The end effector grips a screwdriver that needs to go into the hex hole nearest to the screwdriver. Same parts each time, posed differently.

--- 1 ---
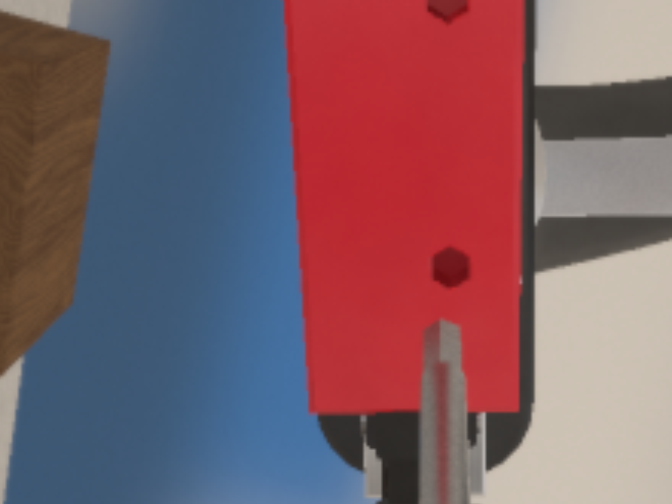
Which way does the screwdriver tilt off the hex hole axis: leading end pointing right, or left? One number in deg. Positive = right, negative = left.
0
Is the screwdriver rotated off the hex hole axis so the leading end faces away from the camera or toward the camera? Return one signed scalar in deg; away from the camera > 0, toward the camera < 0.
-6
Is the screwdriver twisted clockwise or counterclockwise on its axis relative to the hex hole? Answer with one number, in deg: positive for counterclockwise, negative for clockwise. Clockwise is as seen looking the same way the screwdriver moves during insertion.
+6

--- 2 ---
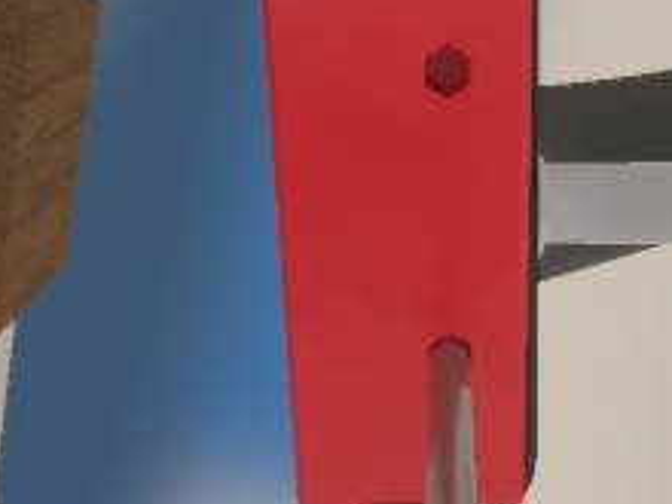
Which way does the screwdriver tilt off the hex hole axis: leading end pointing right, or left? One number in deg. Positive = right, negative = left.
+1
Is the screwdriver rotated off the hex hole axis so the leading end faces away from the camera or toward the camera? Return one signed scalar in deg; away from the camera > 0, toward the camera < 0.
-2
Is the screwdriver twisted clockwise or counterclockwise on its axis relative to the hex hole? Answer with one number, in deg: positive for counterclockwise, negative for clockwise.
+7

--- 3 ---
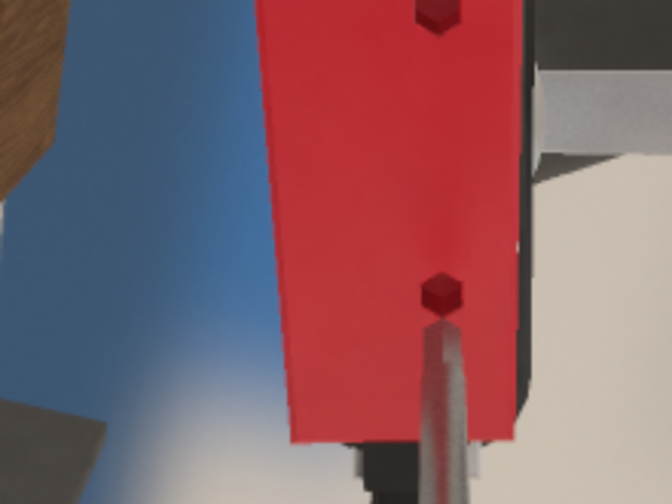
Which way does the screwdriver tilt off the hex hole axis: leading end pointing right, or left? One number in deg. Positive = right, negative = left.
0
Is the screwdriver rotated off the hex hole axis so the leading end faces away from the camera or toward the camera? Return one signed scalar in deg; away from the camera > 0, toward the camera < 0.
0
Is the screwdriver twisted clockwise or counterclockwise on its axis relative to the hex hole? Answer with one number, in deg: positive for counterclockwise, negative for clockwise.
0

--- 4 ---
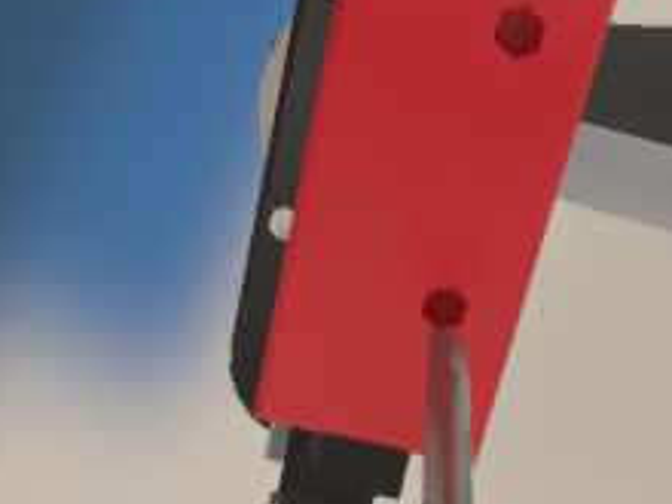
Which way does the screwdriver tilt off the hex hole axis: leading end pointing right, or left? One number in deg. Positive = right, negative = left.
0
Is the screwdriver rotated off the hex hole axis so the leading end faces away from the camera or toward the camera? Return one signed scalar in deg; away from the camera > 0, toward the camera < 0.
0
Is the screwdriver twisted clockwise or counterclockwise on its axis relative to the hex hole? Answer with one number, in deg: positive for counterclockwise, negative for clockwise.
0

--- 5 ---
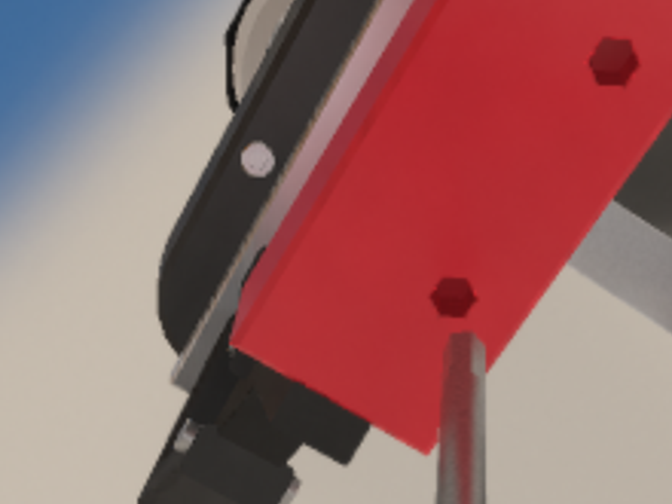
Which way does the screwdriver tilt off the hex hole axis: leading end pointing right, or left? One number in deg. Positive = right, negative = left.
+1
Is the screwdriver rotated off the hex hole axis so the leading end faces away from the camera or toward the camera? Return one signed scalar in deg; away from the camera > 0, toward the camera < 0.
+1
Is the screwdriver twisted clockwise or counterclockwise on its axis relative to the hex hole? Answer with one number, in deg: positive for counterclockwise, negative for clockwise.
+11

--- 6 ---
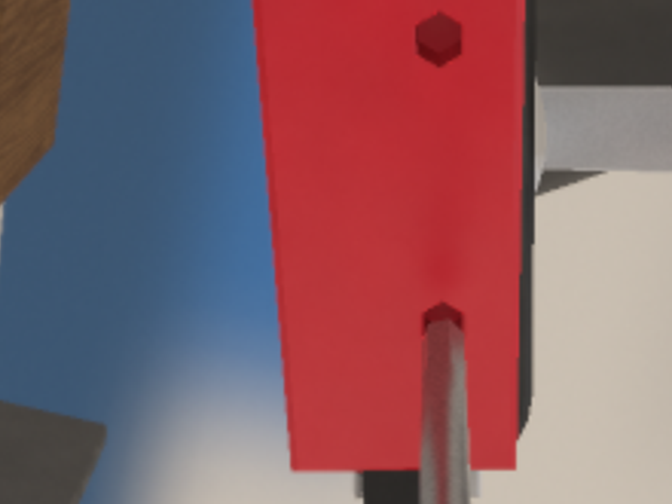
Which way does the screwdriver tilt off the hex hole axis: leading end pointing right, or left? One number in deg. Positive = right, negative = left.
0
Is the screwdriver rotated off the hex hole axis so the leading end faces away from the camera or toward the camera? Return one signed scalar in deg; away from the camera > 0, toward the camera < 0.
0
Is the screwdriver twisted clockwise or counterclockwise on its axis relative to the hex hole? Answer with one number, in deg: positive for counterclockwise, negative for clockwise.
-17

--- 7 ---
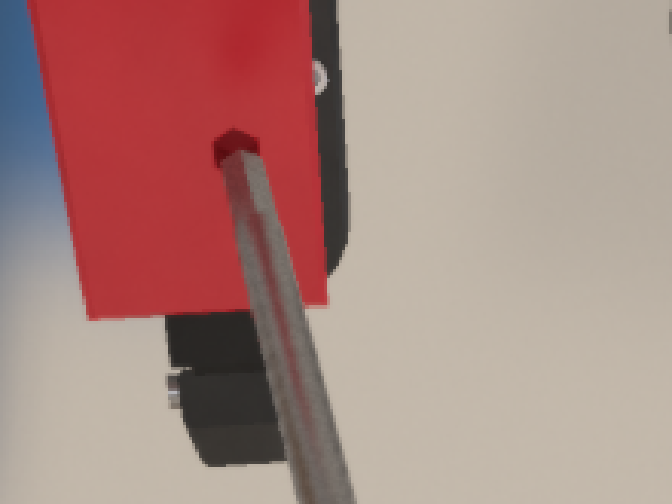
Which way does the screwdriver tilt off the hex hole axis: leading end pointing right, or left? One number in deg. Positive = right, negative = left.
-7
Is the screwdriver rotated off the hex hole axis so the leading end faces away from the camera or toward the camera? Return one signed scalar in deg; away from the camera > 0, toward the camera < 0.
-7
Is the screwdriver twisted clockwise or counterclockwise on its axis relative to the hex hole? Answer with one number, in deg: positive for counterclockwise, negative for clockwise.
0

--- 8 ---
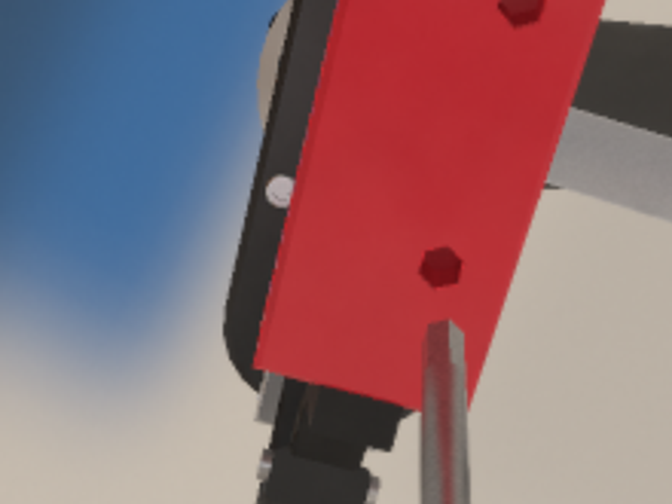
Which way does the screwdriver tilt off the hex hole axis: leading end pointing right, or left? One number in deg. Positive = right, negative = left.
0
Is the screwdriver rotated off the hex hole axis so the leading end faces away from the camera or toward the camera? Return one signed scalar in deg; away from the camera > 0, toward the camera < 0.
0
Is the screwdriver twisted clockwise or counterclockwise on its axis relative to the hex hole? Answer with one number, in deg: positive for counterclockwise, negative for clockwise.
0
